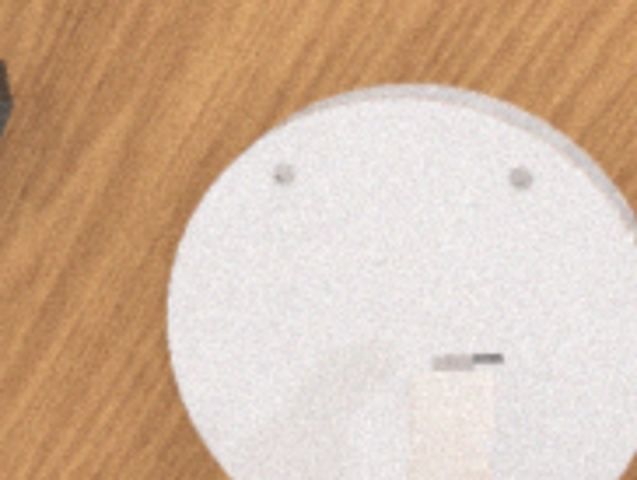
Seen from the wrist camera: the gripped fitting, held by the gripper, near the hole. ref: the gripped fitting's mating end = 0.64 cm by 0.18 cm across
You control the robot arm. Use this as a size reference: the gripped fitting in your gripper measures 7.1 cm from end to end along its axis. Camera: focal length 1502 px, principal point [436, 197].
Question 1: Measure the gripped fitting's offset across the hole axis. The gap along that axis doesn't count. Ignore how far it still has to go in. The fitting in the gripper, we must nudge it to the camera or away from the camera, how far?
Away from the camera, 17.1 mm.

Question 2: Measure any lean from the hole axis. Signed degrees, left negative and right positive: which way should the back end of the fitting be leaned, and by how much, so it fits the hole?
-8°

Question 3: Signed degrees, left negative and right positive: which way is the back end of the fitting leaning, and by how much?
+8°

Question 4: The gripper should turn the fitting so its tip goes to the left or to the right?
So the tip goes to the right.
